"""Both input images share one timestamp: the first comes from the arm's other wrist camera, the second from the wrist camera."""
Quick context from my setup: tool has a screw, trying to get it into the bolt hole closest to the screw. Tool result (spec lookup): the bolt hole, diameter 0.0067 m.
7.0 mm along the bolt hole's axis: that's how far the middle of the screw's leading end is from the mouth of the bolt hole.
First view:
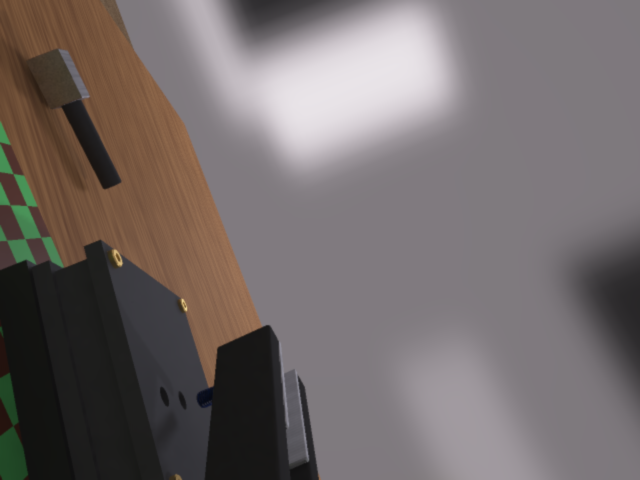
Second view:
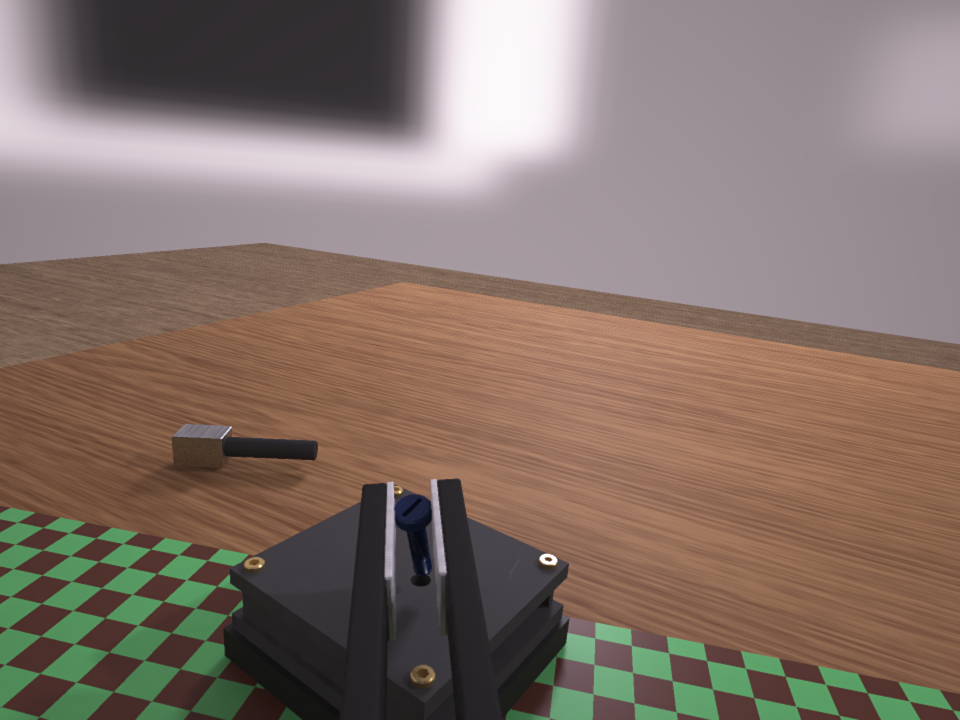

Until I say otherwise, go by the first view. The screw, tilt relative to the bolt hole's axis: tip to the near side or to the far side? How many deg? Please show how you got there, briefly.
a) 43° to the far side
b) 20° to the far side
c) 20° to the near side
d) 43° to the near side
If it were straight, the screw would be seen about 76° from end-on
It's seen about 56° from end-on
Its tail end leans 76 - 56 = 20° to the near side, so its tip points to the far side
Final answer: b
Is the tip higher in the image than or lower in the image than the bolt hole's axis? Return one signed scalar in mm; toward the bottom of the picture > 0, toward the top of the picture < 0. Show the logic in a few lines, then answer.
Tip at (201, 399), bolt hole at (182, 400)
Gap along the axis ≈ 7.0 mm
Pushed straight in, it lands at (182, 408)
Its miss has a component of 7.0 px toward the bottom of the picture
Scale that way ≈ 2.95 px/mm
Offset = 7.0 / 2.95 = 2.4 mm
Final answer: 2.4
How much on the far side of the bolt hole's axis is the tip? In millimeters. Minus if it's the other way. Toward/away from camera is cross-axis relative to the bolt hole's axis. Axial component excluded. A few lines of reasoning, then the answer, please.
The first view: tip at (201, 399), bolt hole at (182, 400)
The second view: tip at (423, 569), bolt hole at (420, 580)
Let g be the gap along the axis, d the offset away from the first view's camera, and s the offset downward in the first view
s ≈ 2.4 mm
In the first view it looks 5.9 mm out along the axis: 0.96 g + 0.28 d = 5.9
In the second view it looks 0.6 mm across the axis (right is positive): 0.48 d + 0.88 s = 0.6
Solving: g = 7.1 mm, d = -3.2 mm
Final answer: -3.2
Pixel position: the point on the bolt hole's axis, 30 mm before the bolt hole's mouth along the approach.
(262, 366)
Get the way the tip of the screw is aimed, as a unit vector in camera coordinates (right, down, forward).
[-0.87, 0.40, 0.29]
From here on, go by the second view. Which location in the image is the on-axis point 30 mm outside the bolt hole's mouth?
(425, 498)
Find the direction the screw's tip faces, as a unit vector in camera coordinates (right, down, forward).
[0.06, 0.82, 0.57]
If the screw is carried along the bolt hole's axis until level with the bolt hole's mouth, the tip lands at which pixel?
(422, 587)
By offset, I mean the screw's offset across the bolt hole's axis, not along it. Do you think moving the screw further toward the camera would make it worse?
Yes
